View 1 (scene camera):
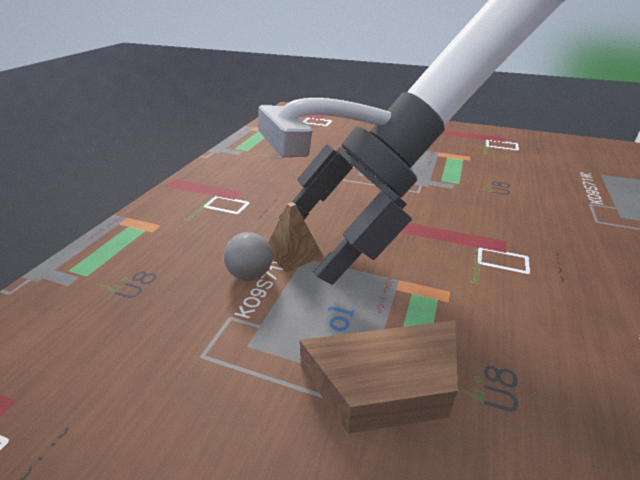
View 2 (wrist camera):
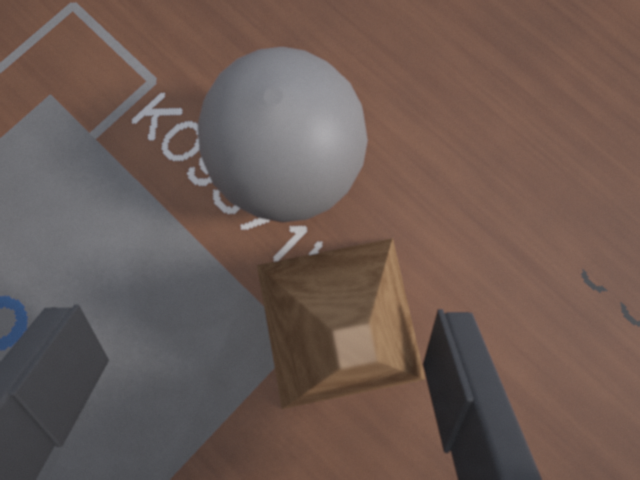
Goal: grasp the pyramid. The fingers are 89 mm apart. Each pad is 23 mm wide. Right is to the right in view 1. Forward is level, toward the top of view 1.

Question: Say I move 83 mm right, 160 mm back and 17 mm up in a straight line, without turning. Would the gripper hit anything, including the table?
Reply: Yes
